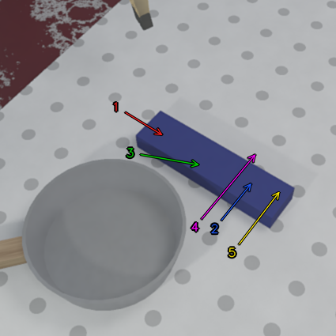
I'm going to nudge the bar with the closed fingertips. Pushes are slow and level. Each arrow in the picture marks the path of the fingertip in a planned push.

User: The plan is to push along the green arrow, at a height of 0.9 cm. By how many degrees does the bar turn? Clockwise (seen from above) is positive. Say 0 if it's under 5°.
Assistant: 16
